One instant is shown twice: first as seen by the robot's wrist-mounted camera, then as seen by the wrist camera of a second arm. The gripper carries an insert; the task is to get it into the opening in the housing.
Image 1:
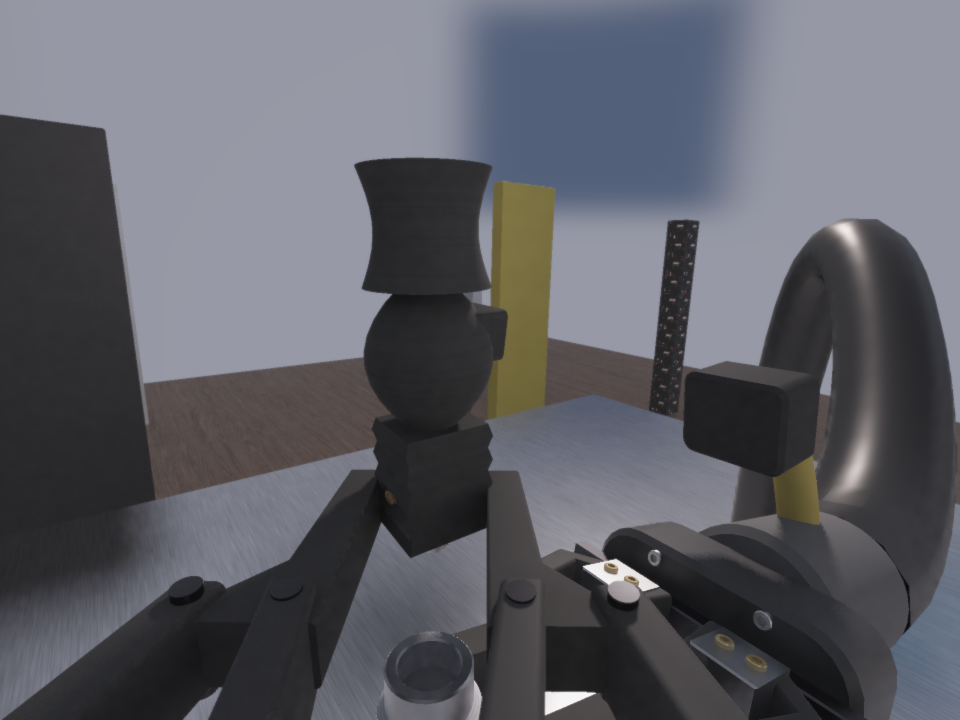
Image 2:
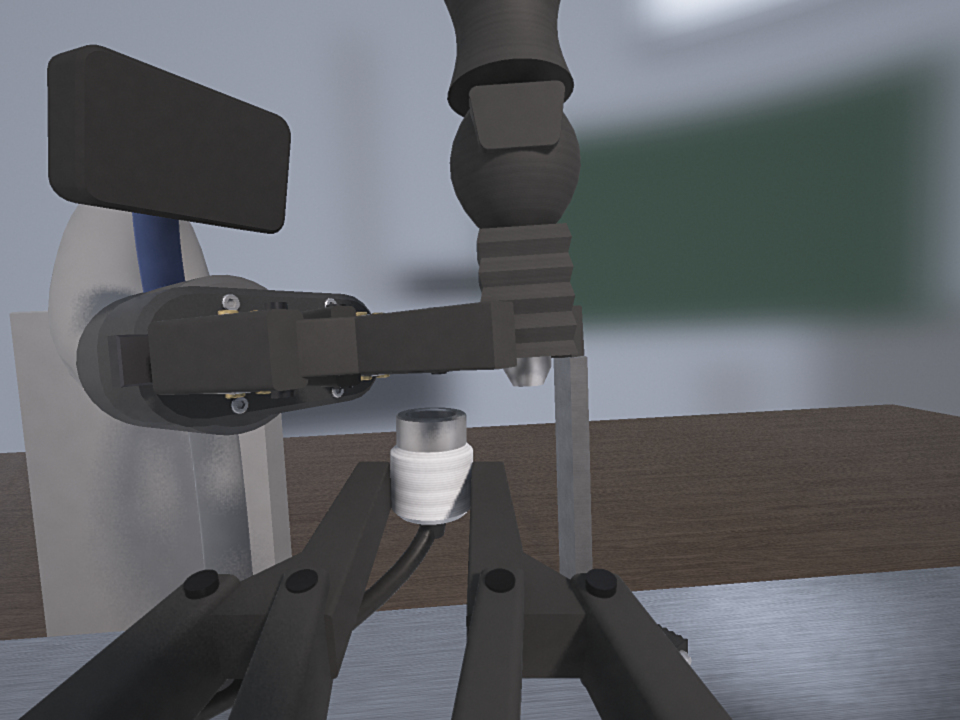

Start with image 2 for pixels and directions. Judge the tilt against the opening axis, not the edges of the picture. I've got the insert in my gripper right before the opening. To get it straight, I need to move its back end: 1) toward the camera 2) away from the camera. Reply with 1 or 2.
1
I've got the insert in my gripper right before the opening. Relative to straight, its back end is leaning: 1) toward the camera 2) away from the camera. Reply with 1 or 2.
2
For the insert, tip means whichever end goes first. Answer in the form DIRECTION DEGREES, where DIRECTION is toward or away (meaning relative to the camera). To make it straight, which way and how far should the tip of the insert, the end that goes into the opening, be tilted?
away 3
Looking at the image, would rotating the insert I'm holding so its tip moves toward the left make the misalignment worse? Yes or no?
No
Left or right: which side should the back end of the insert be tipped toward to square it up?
Right
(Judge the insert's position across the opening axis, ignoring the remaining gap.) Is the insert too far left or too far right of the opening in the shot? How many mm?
Right, 21.8 mm
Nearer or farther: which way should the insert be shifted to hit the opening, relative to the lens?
Farther
